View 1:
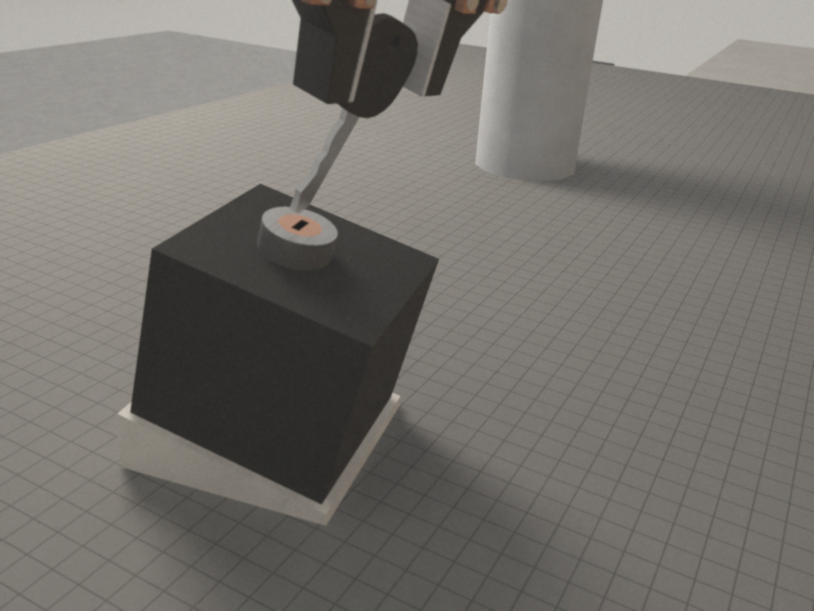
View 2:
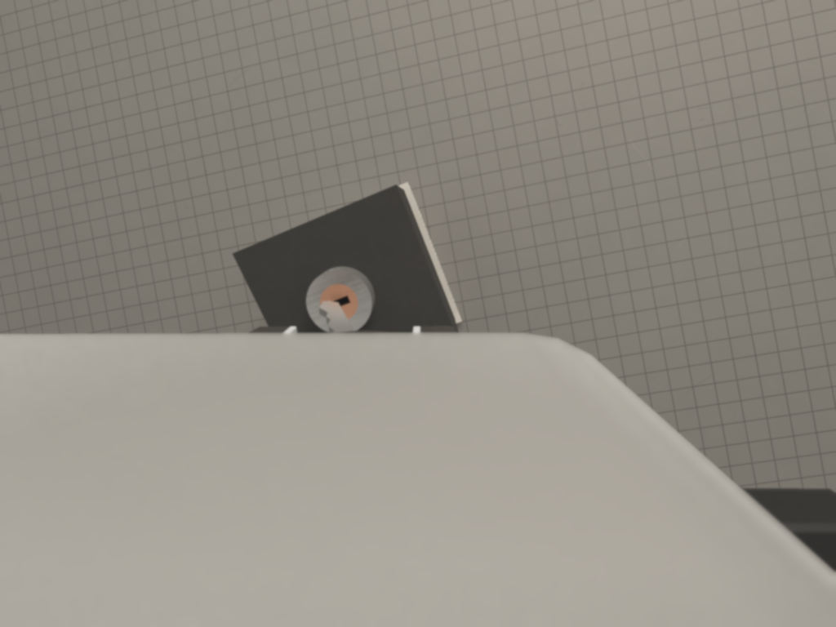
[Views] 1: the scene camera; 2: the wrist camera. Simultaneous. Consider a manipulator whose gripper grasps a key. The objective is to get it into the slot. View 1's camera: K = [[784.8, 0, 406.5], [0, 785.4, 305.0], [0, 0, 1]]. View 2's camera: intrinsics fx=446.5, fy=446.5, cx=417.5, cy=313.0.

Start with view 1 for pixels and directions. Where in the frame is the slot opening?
(300, 225)
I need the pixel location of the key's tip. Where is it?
(294, 210)
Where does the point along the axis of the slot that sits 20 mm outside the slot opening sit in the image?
(314, 164)
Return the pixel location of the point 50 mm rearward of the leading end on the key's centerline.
(381, 56)
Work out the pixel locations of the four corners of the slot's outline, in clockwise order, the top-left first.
(290, 227), (301, 219), (309, 222), (298, 231)
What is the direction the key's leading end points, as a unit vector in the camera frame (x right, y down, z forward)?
[-0.52, 0.82, 0.26]
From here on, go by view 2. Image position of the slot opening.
(339, 302)
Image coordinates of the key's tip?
(326, 304)
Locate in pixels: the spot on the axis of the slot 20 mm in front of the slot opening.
(326, 317)
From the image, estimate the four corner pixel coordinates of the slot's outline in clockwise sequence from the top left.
(327, 303), (347, 295), (350, 302), (330, 310)
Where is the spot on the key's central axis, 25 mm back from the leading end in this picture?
(337, 328)
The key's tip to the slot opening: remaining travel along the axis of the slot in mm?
5.1 mm
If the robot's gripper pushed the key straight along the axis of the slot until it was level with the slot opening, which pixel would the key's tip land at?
(329, 301)
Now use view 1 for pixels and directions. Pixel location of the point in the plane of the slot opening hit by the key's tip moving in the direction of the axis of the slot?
(290, 226)
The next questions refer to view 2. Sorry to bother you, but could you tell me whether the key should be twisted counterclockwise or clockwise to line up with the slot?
Counterclockwise
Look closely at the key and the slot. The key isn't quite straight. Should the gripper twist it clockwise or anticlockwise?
anticlockwise
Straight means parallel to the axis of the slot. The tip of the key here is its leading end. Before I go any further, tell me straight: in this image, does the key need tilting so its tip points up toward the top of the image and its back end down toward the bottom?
No
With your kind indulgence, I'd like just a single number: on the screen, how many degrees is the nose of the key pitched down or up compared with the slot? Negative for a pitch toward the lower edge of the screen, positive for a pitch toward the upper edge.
+4°
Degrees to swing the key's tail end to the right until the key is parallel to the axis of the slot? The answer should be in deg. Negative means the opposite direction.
-19
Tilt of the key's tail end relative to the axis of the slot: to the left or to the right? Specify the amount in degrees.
right, 19°
